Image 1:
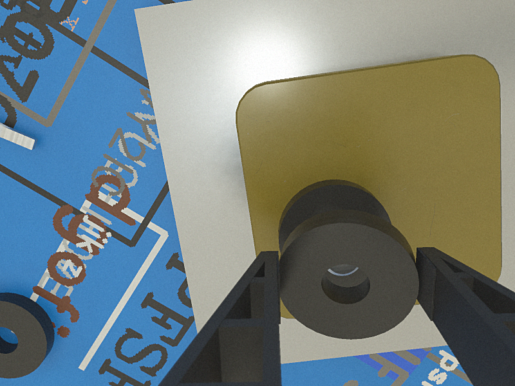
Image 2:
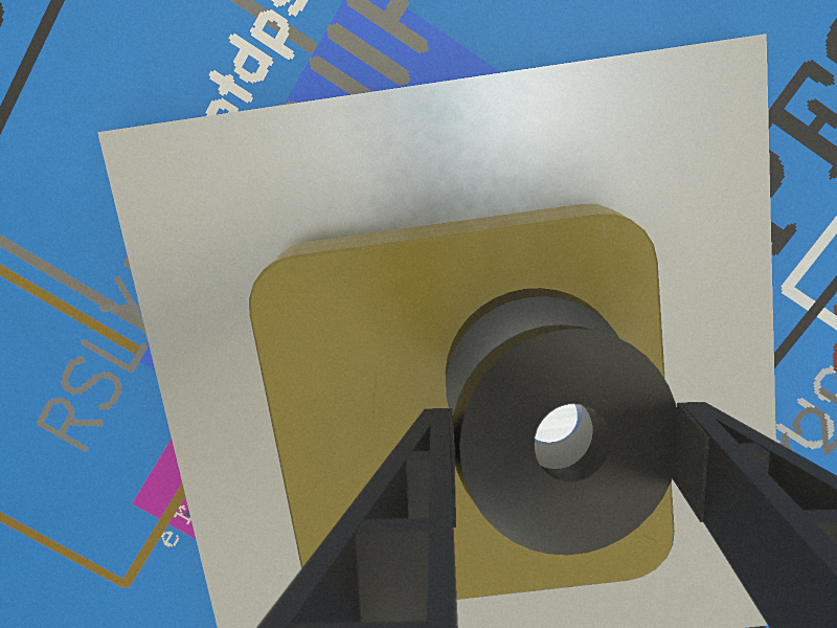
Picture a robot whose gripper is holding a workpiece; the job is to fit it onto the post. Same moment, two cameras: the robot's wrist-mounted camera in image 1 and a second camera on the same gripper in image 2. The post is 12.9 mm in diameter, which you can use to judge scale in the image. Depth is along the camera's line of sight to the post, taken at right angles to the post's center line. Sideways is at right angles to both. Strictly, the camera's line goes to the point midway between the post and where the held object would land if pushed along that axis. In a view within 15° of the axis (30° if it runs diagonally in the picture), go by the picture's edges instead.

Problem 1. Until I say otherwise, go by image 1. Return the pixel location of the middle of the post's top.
[343, 258]
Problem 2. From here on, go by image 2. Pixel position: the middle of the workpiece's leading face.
[557, 432]
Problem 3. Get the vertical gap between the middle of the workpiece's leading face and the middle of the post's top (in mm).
7.5 mm
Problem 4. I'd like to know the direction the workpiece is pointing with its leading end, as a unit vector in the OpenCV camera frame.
[-0.15, -0.08, 0.99]
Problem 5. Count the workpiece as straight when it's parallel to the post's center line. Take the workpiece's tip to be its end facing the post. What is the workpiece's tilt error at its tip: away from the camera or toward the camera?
The tip is off by 6° away from the camera.
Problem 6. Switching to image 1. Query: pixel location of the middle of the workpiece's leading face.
[346, 268]
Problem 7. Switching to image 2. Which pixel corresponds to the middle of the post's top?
[549, 416]
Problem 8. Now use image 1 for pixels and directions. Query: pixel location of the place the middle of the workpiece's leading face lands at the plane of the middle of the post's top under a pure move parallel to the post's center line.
[342, 258]
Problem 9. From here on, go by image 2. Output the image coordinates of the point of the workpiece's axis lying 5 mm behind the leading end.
[566, 438]
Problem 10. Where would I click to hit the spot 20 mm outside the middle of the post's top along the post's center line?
[567, 462]
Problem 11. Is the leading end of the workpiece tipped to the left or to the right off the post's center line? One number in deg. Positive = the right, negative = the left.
-13
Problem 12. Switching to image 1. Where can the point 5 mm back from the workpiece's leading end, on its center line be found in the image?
[345, 277]
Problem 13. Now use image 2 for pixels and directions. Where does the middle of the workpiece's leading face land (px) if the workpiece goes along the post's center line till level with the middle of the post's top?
[551, 416]
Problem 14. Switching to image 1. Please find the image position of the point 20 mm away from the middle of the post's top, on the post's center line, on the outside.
[354, 287]
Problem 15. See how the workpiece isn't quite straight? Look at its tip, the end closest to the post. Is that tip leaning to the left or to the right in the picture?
Right
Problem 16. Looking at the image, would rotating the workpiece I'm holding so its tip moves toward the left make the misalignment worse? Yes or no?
No
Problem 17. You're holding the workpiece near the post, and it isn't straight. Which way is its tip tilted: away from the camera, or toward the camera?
toward
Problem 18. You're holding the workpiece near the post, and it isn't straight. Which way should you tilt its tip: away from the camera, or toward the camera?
away
